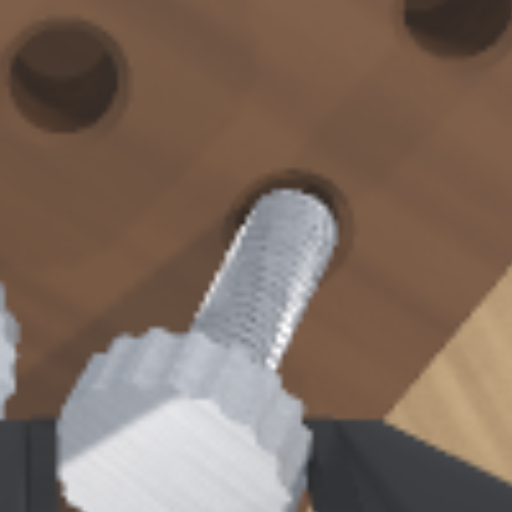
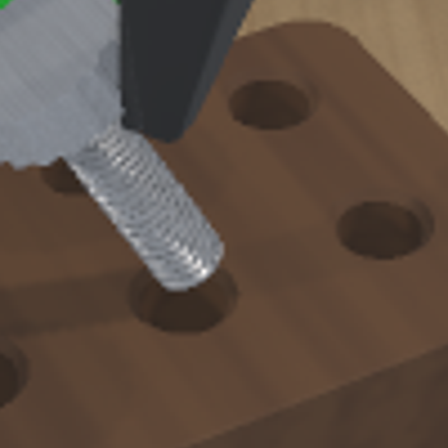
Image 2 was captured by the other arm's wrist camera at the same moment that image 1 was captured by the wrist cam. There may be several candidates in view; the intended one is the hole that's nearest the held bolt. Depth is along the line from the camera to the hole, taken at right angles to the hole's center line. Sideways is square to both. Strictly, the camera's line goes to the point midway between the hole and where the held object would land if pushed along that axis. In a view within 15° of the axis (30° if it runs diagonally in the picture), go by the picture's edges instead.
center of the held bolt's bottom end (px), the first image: [294, 225]
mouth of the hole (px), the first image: [288, 232]
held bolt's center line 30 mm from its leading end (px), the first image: [184, 448]
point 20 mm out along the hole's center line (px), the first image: [318, 319]
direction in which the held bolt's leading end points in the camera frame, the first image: [0.37, -0.63, 0.68]
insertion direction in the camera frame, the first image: [0.00, -0.43, 0.90]
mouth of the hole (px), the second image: [182, 294]
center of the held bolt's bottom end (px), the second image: [190, 261]
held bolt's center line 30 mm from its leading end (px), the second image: [49, 76]
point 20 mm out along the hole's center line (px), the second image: [181, 149]
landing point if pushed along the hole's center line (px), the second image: [190, 283]
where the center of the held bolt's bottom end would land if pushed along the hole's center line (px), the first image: [289, 213]

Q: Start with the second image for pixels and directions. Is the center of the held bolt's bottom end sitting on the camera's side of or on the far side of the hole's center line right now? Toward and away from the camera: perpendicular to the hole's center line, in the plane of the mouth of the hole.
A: far side

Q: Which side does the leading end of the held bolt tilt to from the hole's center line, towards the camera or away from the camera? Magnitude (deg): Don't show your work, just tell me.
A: away, 4°

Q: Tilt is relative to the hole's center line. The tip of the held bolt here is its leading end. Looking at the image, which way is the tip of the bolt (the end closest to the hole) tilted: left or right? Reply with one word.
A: right

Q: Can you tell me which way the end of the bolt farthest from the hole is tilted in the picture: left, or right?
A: Left

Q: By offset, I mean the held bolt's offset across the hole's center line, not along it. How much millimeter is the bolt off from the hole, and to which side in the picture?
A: 0.9 mm to the right

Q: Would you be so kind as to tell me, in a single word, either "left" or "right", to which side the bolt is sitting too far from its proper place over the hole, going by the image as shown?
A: right
